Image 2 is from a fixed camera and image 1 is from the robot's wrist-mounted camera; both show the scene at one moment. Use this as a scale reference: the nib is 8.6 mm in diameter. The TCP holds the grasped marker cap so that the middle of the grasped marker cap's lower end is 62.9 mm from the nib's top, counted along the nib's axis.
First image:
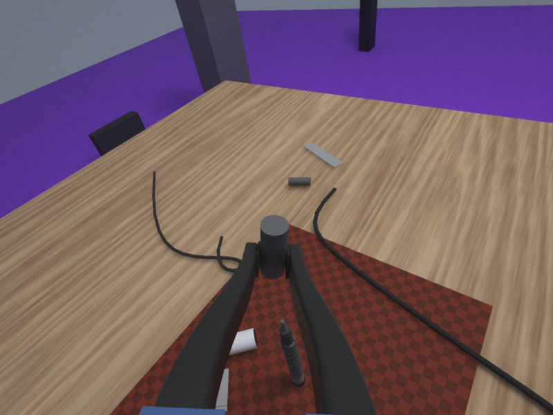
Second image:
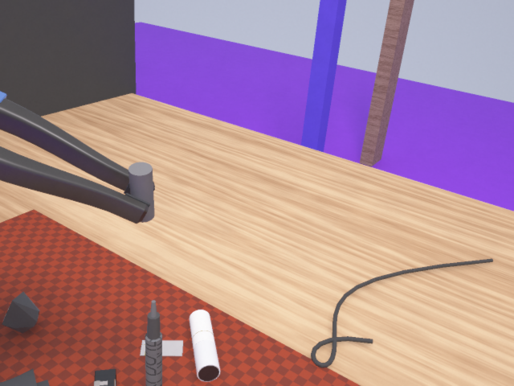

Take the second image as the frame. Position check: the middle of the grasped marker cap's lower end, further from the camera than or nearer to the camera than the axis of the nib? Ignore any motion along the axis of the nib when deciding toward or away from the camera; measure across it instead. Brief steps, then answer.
The second image: bottom at [143, 215], nib at [153, 301]
The first image: bottom at [272, 269], nib at [282, 321]
Let g be the gap along the axis, d the offset away from the second image's camera, and s the offset to the right in the second image
s ≈ -5.3 mm
In the second image it looks 47.4 mm out along the axis: 0.78 g + 0.63 d + 0.01 s = 47.4
In the first image it looks 2.2 mm across the axis (right is positive): -1.0 d + 0.07 s = 2.2
Solving: g = 62.9 mm, d = -2.6 mm
=> nearer
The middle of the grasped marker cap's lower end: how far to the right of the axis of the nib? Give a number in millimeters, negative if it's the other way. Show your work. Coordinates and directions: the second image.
Bottom at [143, 215], nib at [153, 301]
Gap along the axis ≈ 62.9 mm
Pushed straight on, it lands at [144, 304]
Its miss has a component of 8.8 px to the left
Scale that way ≈ 1.65 px/mm
Offset = 8.8 / 1.65 = 5.3 mm
=> -5.3
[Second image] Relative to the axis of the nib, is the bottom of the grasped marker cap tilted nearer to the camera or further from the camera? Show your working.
Bottom at [143, 215]
30 mm back along its center line: [140, 172]
If it were straight, that would be at [142, 166]
The difference has a component of 4.3 px nearer to the camera
At about 0.79 px/mm, that's 4.3 / 0.79 = 5.4 mm
Its rear end leans asin(5.4 / 30) = 10° that way, so its bottom points further from the camera
=> further
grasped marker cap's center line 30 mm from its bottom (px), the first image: [274, 228]
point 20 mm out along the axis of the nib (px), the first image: [277, 305]
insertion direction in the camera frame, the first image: [0.15, 0.72, 0.67]
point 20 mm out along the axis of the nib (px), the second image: [153, 275]
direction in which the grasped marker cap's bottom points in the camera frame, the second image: [-0.07, 0.79, 0.60]
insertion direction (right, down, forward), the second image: [-0.08, 0.89, 0.45]
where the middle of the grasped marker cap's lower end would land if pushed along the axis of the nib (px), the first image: [287, 327]
